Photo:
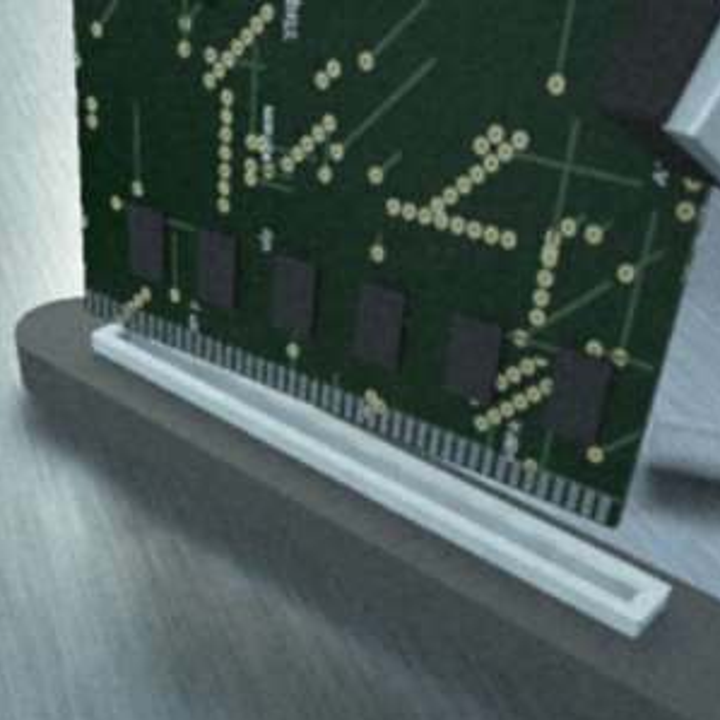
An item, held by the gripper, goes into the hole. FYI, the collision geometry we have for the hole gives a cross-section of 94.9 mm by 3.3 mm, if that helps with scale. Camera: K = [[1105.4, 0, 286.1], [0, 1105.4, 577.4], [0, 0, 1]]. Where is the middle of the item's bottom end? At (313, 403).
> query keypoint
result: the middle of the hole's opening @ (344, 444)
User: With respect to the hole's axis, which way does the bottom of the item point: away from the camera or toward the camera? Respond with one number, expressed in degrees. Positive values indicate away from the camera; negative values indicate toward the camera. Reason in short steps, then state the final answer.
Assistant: If it were straight, the item would be seen about 57° from end-on
It's seen about 65° from end-on
Its rear end leans 65 - 57 = 8° away from the camera, so its bottom points toward the camera
=> -8
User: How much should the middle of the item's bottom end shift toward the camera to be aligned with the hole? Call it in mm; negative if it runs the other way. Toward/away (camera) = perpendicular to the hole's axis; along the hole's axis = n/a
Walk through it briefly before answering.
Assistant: Bottom at (313, 403), hole at (344, 444)
Gap along the axis ≈ 8.1 mm
Pushed straight in, it lands at (310, 450)
Its miss has a component of 8.2 px toward the camera
Scale that way ≈ 3.98 px/mm
Offset = 8.2 / 3.98 = 2.1 mm
=> -2.1
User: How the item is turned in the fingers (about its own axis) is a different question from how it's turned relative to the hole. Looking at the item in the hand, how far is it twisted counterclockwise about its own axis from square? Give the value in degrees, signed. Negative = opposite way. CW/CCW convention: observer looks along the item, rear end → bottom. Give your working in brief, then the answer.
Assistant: Across its bottom, its midline runs from (98, 314) to (599, 521)
Square in the fingers, that would run from (150, 301) to (548, 550)
So it's rolled about 14° counterclockwise
=> 14
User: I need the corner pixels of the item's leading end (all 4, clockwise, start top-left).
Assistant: (94, 316), (101, 313), (602, 518), (596, 523)
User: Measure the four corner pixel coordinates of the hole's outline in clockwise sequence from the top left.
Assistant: (118, 335), (132, 328), (636, 585), (624, 597)
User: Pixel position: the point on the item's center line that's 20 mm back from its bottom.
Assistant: (325, 263)
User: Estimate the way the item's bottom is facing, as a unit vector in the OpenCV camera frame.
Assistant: [-0.06, 0.82, 0.56]
